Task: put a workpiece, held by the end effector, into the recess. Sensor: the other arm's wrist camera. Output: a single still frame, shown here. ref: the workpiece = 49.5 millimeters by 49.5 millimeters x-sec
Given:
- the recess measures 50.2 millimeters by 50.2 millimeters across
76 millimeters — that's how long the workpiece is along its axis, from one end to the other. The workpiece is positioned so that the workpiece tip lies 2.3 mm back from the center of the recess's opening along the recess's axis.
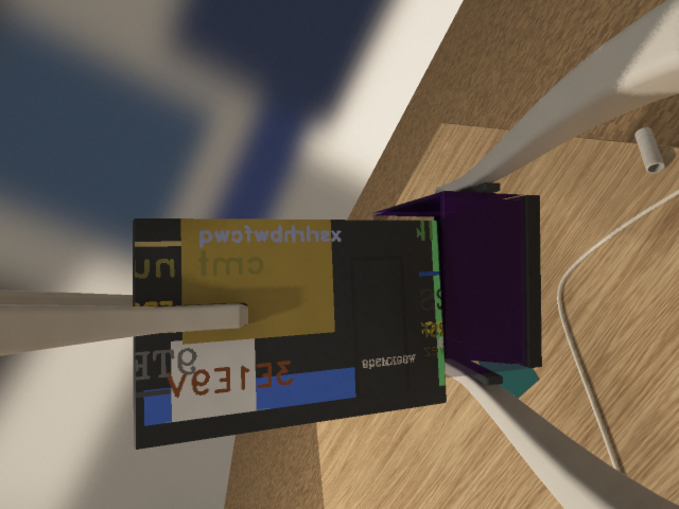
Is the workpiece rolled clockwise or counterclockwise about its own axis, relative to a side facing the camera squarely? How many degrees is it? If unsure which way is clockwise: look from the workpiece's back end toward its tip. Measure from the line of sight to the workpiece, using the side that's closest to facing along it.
clockwise, 4.8 degrees

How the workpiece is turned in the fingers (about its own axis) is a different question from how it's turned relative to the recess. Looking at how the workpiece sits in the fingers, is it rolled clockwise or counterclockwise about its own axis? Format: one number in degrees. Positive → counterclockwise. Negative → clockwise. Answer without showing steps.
0.0

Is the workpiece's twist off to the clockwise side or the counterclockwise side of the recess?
counterclockwise

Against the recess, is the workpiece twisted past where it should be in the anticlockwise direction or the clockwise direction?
anticlockwise

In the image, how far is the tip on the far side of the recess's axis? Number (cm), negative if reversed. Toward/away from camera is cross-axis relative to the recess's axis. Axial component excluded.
-0.42

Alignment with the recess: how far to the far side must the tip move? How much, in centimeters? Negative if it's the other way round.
+0.42
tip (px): [402, 305]
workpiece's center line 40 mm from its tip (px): [283, 312]
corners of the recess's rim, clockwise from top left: [373, 215], [440, 196], [442, 371], [375, 337]
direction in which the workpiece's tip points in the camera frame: [0.96, -0.02, 0.29]
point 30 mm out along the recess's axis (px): [318, 281]
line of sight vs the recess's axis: 63.7 degrees
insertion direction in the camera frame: [0.96, -0.01, 0.29]
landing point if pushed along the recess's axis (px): [408, 304]
